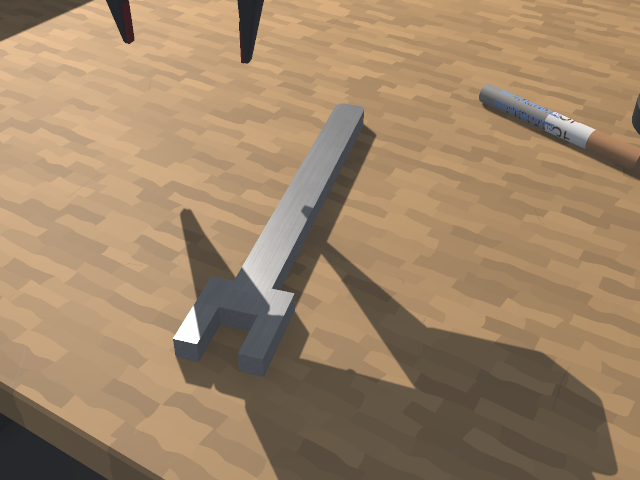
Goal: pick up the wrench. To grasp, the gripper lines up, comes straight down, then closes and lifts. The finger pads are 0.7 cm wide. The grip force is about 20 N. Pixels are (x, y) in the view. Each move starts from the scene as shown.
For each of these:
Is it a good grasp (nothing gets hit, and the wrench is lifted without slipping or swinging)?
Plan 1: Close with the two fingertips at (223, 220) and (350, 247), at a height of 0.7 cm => Yes
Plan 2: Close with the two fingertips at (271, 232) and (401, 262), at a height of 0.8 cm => No
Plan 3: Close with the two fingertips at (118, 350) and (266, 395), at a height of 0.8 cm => No
